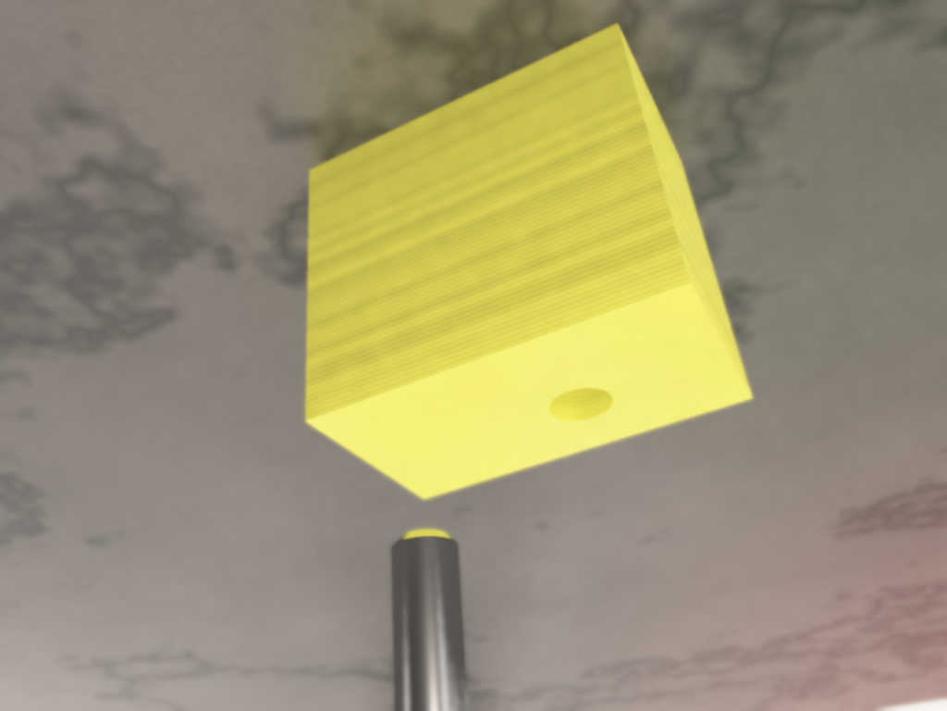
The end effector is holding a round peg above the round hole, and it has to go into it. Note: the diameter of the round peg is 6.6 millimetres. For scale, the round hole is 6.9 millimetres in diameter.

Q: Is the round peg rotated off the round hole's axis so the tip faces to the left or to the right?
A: right

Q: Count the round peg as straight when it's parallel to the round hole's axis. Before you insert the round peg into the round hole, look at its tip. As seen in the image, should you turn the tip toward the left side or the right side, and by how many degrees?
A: The left side, 2 degrees
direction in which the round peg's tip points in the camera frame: [-0.07, -0.86, 0.50]

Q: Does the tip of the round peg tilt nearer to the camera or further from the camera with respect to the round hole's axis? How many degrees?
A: nearer, 3°

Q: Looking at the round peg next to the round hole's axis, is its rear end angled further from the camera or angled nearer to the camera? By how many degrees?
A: further, 3°
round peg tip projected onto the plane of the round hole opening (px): (417, 420)
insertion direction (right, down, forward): [-0.09, -0.83, 0.55]
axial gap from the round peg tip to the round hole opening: 13.1 mm

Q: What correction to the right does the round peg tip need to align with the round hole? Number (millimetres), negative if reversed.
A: 17.5
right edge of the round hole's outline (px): (613, 400)
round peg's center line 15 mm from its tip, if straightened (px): (434, 696)
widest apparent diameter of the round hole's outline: 65 px
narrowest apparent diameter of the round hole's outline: 31 px
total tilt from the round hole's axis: 3°
